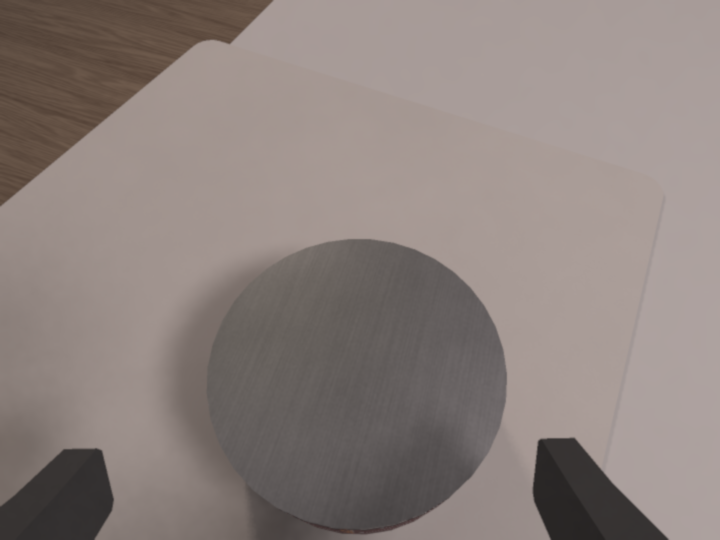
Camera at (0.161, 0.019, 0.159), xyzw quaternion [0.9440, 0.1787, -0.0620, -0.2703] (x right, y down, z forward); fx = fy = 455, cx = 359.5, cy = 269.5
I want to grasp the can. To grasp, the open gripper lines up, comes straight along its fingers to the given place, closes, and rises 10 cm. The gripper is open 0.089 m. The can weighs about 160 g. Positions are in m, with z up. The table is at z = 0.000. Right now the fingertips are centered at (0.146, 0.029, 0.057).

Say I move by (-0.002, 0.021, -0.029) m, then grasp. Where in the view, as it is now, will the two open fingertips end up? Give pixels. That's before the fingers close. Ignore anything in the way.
(198, 415) and (509, 408)

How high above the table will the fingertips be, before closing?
0.027 m

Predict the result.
It's held firmly, and lifts cleanly.
